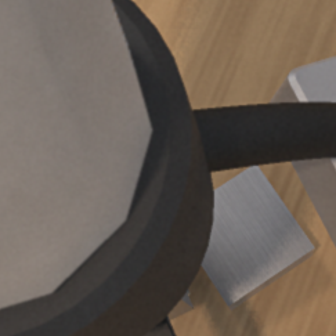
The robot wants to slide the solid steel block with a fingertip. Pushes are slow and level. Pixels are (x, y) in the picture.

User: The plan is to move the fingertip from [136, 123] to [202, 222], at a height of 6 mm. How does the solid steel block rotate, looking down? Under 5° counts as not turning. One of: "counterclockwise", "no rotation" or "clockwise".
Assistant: counterclockwise
